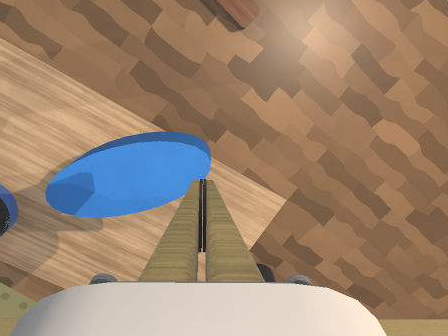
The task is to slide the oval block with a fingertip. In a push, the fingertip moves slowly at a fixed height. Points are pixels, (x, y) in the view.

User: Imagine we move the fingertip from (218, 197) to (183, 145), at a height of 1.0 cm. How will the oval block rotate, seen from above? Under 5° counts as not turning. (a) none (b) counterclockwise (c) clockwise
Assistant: b
